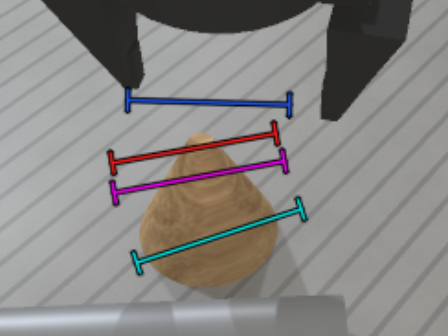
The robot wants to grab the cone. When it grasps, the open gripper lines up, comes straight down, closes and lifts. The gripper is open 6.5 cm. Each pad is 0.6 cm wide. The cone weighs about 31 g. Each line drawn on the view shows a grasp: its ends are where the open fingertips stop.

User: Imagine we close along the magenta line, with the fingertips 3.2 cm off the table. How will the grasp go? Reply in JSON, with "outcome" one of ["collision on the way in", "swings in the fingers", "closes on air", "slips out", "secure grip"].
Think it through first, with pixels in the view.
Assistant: Open fingertips: (114, 192) and (284, 161)
Way in: clear.
The fingers overlap it by 2.1 cm from their tips.
Width at the pads: 2.6 cm
Once gripped, the pads press on it about 25° from head-on.
Weight: about 31 g
Center of mass: (206, 205), 0.2 cm horizontally from the middle of where it's gripped
The pads can hold that.
Answer: {"outcome": "secure grip"}
